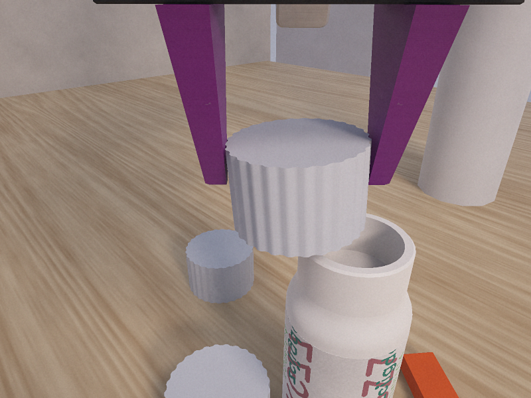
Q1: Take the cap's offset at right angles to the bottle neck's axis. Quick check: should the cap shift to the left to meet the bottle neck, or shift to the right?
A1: It should shift to the right.
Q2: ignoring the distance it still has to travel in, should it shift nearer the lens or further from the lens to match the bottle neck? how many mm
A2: nearer the lens, 3.0 mm
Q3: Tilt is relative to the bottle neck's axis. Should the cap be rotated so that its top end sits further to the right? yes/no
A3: yes
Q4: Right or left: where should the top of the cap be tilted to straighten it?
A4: right
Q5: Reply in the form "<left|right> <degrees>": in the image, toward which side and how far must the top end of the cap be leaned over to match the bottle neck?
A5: right 4
